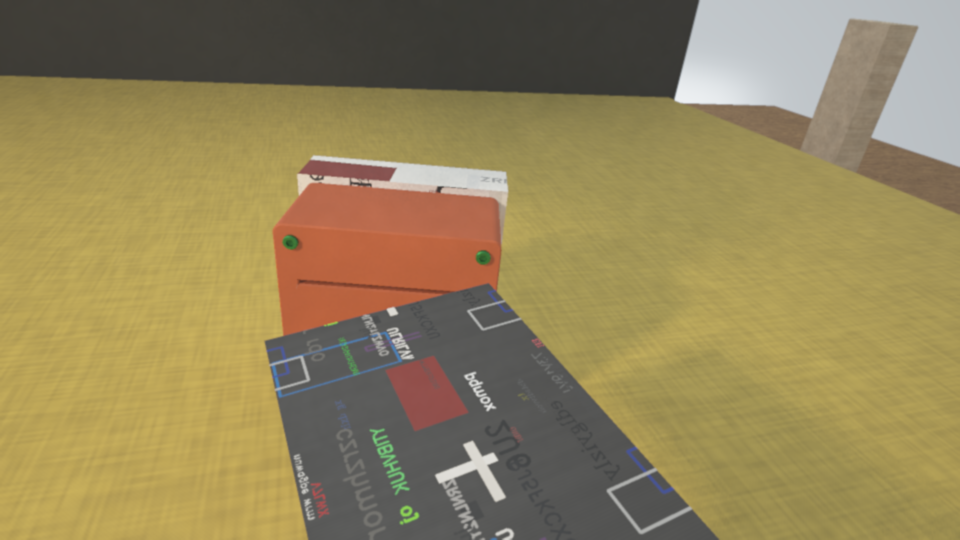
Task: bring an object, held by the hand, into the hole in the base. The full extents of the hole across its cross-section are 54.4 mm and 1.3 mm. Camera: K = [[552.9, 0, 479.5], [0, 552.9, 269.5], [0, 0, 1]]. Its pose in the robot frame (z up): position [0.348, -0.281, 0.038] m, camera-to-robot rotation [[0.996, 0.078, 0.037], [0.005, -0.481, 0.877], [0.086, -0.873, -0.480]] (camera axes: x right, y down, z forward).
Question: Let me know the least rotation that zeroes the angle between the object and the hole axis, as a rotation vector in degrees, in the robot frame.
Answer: [0, 0, -26]
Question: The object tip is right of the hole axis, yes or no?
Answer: yes
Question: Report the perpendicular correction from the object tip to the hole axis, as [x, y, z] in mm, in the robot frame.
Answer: [-5.9, 0.0, -18.9]
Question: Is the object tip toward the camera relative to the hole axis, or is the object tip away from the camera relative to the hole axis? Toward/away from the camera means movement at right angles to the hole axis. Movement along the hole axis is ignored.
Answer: toward
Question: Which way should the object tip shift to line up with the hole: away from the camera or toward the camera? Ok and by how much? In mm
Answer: away, 20 mm
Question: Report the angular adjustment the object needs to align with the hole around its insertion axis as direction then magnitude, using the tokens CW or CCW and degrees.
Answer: CW 5.6
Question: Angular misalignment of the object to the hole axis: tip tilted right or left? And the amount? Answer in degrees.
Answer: left, 25.0°
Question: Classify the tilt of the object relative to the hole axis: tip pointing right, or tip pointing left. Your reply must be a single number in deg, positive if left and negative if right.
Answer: 25.0
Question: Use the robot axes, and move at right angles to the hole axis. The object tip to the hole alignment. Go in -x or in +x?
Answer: -x
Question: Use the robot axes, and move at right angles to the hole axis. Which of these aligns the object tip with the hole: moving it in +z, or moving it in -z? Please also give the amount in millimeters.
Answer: -z, 19 mm
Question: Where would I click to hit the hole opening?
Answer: [386, 289]
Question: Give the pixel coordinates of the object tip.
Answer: [384, 310]
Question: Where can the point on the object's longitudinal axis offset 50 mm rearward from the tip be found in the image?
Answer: [474, 470]
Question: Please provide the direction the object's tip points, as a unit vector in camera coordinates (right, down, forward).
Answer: [-0.43, -0.47, 0.77]
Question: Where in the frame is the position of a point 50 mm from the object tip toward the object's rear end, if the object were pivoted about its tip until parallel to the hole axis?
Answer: [334, 486]
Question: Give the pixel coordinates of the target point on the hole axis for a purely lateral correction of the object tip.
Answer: [361, 372]
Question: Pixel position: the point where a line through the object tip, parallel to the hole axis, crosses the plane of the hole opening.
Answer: [406, 236]
